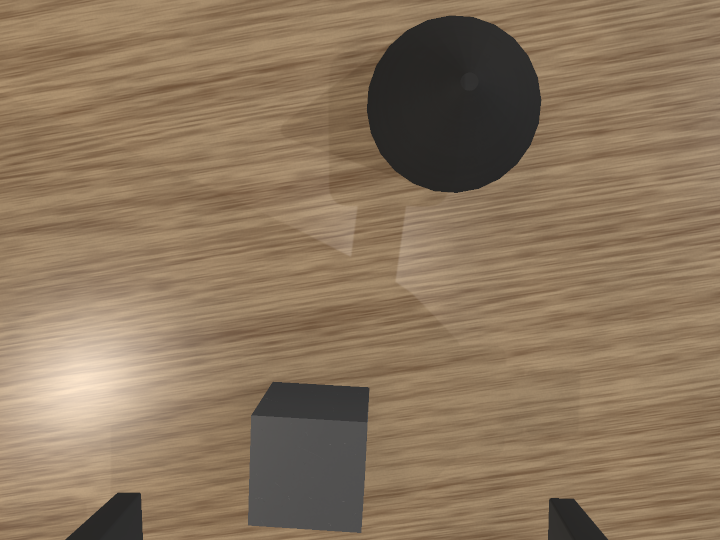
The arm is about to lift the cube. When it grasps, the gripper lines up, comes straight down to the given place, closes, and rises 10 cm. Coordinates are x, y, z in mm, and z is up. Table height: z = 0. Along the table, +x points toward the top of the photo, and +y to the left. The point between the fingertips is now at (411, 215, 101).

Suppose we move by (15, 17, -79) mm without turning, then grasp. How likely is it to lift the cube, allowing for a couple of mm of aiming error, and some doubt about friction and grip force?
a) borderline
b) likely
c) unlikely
a

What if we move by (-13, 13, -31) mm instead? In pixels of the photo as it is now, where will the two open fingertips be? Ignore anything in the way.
(144, 512) and (475, 517)

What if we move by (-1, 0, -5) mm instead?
(150, 519) and (542, 525)

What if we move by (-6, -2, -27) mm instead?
(184, 500) and (527, 505)

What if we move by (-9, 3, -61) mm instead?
(203, 460) and (488, 463)
